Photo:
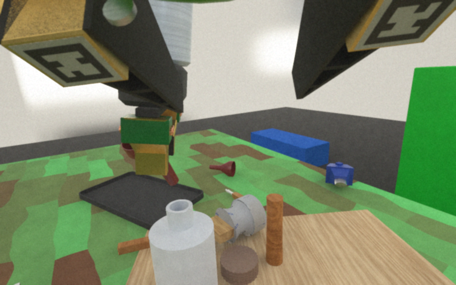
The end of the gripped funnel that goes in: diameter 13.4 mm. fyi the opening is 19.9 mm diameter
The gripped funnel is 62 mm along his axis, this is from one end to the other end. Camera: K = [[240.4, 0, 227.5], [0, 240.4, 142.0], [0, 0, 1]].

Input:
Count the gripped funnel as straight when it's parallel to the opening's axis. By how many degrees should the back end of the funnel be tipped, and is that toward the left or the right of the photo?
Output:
20°, toward the right.

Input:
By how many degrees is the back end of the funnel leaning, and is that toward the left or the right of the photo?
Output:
20°, toward the left.

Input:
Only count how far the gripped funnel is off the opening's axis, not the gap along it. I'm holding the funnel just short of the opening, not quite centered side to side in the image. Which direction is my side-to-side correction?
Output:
Rightward.

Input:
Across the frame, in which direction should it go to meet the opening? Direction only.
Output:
right

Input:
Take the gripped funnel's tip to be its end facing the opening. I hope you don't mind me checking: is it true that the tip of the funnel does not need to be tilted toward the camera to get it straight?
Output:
No

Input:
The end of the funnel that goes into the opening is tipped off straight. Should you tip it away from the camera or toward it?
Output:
toward

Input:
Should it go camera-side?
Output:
Yes.
